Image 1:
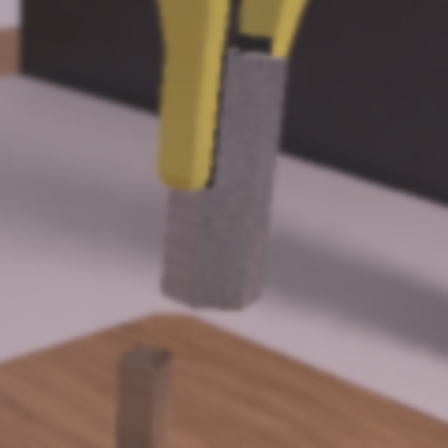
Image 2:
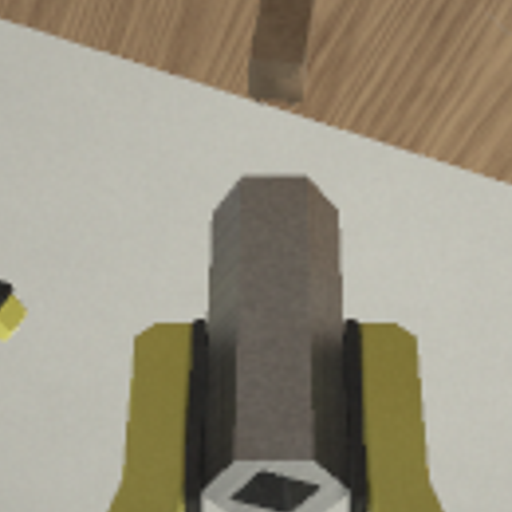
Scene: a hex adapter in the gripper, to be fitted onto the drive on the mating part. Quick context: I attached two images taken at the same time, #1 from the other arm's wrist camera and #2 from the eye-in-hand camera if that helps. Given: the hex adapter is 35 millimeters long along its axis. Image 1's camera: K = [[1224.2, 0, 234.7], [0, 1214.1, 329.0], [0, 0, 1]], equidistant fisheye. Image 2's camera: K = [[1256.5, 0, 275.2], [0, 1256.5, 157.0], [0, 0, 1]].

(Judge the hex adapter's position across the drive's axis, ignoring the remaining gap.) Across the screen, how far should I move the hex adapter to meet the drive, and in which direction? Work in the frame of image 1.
9.1 mm to the left

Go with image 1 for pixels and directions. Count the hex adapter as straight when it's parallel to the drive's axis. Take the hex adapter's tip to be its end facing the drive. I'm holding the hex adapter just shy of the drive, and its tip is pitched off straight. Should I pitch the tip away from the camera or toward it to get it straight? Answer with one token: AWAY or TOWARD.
AWAY

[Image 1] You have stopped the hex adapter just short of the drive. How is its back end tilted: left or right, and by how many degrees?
Right, 2°

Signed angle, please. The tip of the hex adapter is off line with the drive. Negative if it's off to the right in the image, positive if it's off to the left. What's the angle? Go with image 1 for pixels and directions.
2°

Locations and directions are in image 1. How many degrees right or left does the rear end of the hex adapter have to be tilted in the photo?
2° left.

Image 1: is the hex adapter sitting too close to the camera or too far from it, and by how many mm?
too close to the camera, 3.0 mm

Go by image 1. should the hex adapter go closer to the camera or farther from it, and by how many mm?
farther from the camera, 3.0 mm
